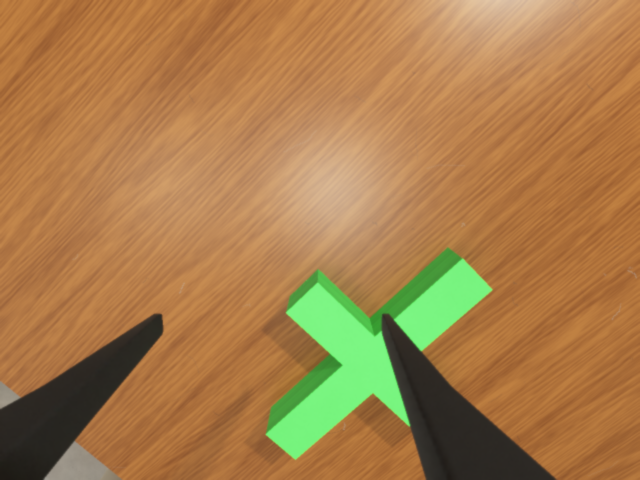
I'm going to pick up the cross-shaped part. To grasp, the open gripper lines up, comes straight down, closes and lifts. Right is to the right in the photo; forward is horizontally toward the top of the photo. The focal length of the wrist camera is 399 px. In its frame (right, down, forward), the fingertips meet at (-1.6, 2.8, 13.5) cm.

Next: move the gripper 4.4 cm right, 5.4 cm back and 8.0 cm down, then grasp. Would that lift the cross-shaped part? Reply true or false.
true

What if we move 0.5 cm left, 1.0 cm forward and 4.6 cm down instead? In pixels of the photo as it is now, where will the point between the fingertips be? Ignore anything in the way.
(272, 259)

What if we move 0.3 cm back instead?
(272, 329)

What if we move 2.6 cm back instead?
(274, 391)

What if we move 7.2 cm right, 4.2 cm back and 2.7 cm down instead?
(450, 388)

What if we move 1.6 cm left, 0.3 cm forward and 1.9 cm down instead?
(237, 295)

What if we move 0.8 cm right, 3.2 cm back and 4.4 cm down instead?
(303, 346)

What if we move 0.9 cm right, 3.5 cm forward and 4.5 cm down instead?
(303, 202)
